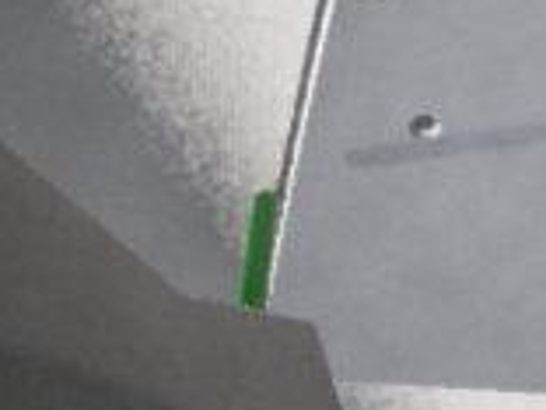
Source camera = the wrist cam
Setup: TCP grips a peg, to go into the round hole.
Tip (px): (266, 201)
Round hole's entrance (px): (424, 126)
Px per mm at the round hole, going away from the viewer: 4.5
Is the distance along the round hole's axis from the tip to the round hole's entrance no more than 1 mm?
No
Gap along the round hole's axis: 8.9 mm
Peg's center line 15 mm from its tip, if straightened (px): (265, 264)
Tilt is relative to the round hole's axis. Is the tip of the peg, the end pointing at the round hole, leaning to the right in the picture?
Yes
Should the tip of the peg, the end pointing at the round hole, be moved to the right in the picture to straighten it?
No
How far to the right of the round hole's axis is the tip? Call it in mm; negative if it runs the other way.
-27.6
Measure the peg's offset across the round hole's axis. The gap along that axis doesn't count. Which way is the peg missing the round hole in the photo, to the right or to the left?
It's missing it to the left.
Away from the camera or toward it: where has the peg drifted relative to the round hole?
Away from it
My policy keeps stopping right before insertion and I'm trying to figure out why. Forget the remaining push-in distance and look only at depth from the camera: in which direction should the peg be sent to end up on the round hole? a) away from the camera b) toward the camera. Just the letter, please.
b
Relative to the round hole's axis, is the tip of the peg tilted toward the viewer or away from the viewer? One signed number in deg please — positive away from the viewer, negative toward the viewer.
+10
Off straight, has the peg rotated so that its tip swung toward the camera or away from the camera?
Away from the camera
